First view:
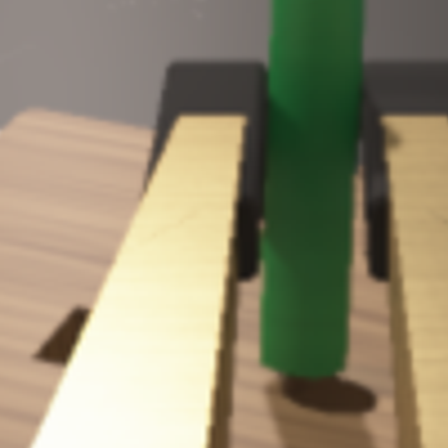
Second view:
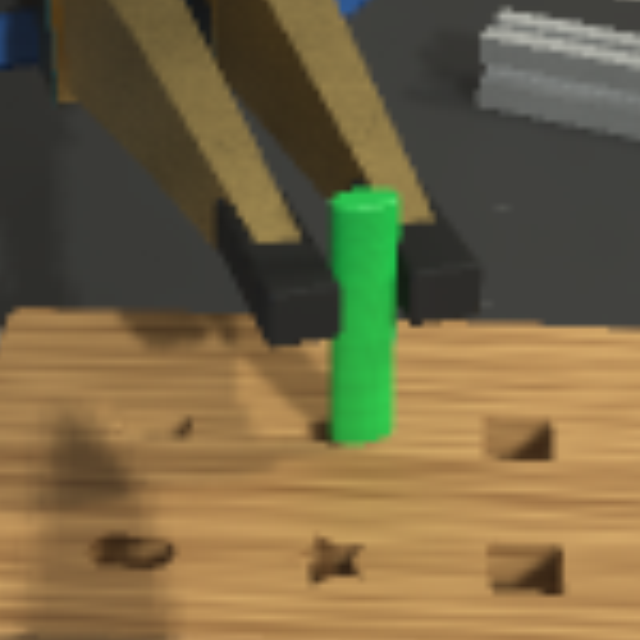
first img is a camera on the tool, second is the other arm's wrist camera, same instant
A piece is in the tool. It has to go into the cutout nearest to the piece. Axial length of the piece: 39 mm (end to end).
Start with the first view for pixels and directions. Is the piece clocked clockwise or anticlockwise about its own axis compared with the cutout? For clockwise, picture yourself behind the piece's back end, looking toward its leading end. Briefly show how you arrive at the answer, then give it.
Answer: Across its leading end, its midline runs from x=259, y=363 to x=346, y=370
Matched to the cutout, that would run from x=262, y=357 to x=344, y=376
So it's rolled about 15° anticlockwise
So: anticlockwise
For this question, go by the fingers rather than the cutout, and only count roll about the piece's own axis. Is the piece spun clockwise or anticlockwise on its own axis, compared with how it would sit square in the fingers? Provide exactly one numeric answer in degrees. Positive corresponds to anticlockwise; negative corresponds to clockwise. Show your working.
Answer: Across its leading end, its midline runs from x=259, y=363 to x=346, y=370
Square in the fingers, that would run from x=259, y=365 to x=346, y=368
So it's rolled about 5° clockwise
So: -5
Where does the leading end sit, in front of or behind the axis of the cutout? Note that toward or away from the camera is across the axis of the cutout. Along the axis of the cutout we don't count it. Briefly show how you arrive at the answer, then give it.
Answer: The first view: leading end at x=303, y=366, cutout at x=328, y=394
The second view: leading end at x=360, y=434, cutout at x=336, y=431
Let g be the gap along the axis, d the offset away from the first view's camera, and s the offset to the right in the first view
s ≈ -2.5 mm
In the first view it looks 2.5 mm out along the axis: 0.8 g + 0.61 d + 0.01 s = 2.5
In the second view it looks -0.3 mm out along the axis: 0.81 g - 0.56 d - 0.18 s = -0.3
Solving: g = 1.0 mm, d = 2.8 mm
So: behind
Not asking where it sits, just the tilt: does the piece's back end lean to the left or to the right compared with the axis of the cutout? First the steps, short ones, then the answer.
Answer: Leading end at x=303, y=366
30 mm back along its center line: x=315, y=74
If it were straight, that would be at x=302, y=87
The difference has a component of 12.8 px to the right
At about 10.93 px/mm, that's 12.8 / 10.93 = 1.2 mm
Its back end leans asin(1.2 / 30) = 2° that way, so its leading end points to the left
So: right
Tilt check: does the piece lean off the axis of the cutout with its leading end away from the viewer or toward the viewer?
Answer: toward
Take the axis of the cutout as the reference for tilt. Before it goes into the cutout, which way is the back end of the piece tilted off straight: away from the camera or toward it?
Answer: The back end is tilted 5° away from the camera.
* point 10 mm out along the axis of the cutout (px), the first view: x=329, y=304
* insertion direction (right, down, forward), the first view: [0.00, 0.95, 0.32]
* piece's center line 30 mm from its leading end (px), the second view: x=363, y=255
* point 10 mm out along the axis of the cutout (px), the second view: x=338, y=370
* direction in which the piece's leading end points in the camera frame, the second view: [0.03, 0.69, 0.73]
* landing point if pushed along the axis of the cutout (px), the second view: x=360, y=440
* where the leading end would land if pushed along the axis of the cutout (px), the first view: x=303, y=375
